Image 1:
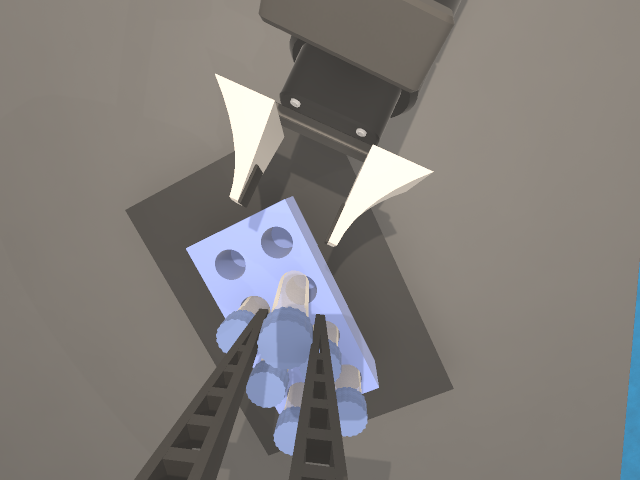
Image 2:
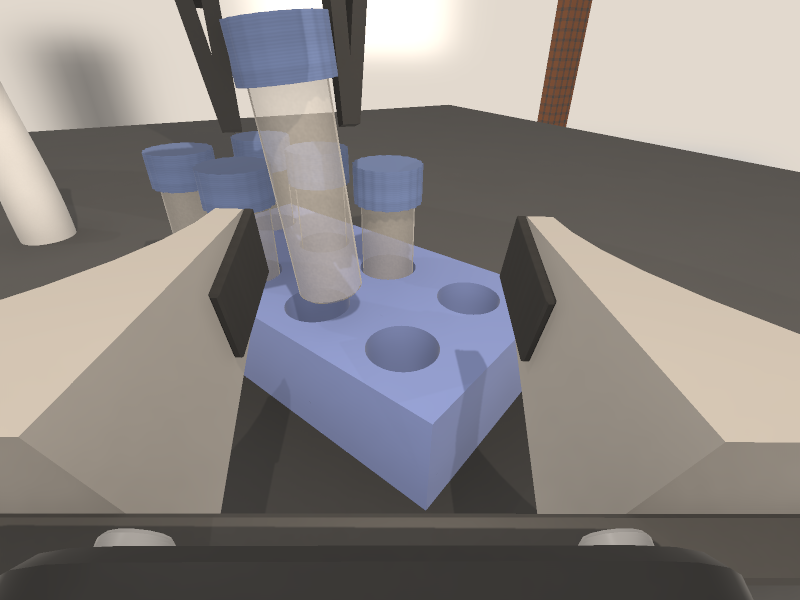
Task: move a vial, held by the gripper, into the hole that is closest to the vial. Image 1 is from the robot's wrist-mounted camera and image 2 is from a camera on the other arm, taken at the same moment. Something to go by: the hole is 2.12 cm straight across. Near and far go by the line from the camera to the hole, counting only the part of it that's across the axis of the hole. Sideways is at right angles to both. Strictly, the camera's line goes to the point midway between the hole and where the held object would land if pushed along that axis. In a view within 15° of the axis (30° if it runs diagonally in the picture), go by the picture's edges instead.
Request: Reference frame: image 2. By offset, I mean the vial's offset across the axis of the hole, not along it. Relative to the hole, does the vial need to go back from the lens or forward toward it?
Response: Back from the lens, 6.1 mm.
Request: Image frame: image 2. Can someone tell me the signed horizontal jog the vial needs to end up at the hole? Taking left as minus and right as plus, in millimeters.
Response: -4.8 mm
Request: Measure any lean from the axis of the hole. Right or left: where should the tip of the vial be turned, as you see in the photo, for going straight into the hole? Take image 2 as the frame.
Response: left
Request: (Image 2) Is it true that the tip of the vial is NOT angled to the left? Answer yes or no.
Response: yes
